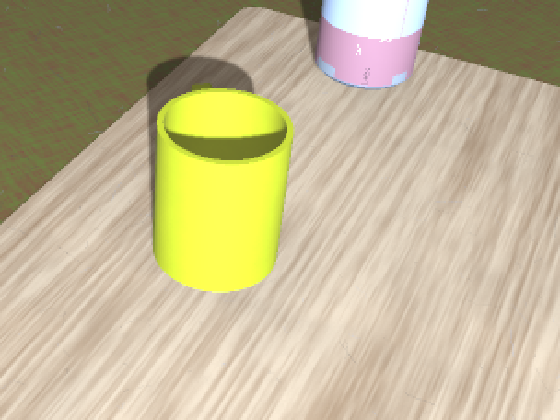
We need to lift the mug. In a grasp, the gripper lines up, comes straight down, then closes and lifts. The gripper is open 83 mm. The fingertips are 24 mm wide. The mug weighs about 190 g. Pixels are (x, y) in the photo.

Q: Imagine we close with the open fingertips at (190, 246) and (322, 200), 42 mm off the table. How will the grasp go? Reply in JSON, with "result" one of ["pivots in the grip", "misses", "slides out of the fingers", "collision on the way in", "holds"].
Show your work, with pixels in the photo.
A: Way in: clear.
The fingers overlap it by 44 mm from their tips.
They meet a corner or a slope.
That's too steep for friction to hold.
Answer: {"result": "slides out of the fingers"}
